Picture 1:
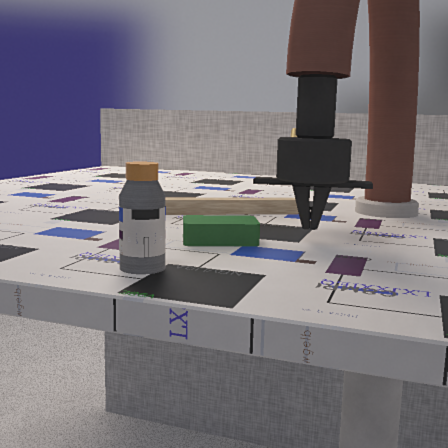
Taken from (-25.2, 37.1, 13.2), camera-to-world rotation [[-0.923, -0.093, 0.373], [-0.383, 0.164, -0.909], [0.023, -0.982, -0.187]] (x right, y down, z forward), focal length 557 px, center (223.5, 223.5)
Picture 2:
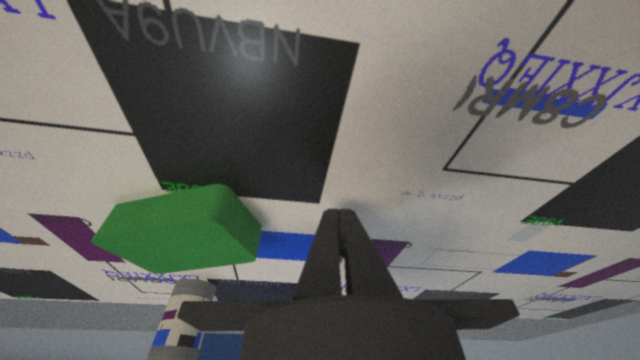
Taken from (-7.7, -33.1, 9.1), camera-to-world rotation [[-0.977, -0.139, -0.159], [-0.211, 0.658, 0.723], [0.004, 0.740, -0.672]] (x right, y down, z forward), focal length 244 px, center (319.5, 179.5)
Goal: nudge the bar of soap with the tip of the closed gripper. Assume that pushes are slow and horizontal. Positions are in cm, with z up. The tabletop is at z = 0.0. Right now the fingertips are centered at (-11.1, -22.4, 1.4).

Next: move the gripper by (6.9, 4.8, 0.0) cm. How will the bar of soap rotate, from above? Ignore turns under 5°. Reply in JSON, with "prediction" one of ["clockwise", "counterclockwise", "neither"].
{"prediction": "clockwise"}

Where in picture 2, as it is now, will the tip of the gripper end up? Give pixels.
(217, 241)

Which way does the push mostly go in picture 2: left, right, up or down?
left
